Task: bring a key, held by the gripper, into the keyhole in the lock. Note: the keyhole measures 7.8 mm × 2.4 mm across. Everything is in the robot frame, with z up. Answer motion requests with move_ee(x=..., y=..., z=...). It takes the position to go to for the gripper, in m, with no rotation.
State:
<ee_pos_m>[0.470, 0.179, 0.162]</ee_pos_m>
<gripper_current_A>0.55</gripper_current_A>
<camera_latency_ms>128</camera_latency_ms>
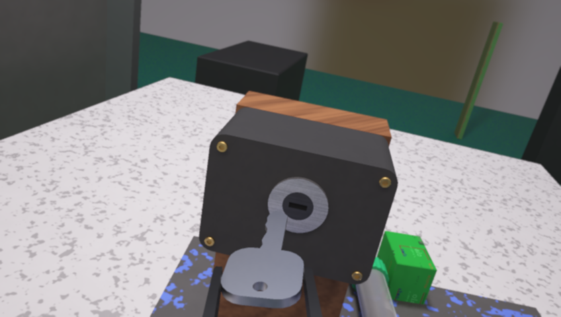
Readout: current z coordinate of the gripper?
0.162
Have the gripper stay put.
move_ee(x=0.470, y=0.179, z=0.162)
